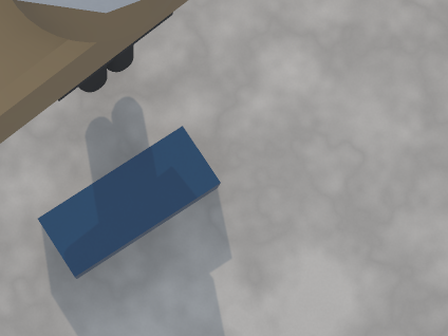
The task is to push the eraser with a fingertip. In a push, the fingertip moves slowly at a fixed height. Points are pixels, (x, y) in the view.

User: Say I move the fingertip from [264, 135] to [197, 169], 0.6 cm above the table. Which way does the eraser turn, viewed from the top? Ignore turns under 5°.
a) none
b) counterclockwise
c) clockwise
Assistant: a
